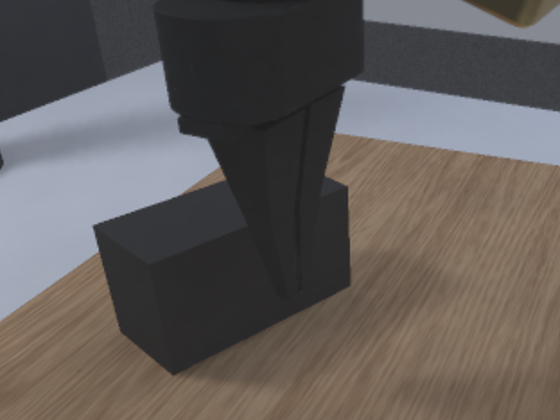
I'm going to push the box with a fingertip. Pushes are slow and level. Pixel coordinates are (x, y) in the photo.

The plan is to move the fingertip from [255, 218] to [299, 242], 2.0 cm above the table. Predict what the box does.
It slides, and turns clockwise by about 25° (seen from above).
